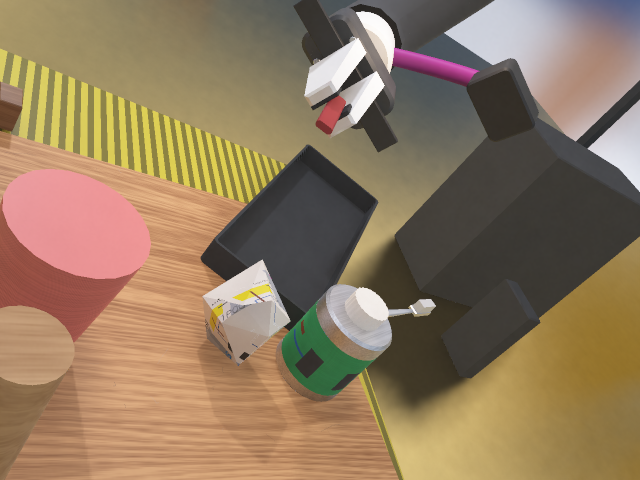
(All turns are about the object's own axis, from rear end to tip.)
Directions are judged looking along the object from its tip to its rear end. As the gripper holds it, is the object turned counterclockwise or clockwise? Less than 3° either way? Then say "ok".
Counterclockwise
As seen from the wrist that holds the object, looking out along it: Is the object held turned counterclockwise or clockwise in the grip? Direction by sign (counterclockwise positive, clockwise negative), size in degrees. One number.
-23
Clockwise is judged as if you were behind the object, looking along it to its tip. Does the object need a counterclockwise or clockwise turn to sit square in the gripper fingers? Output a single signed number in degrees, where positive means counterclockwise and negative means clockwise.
+23
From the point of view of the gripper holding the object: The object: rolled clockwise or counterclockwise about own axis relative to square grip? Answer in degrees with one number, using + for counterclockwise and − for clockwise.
-23
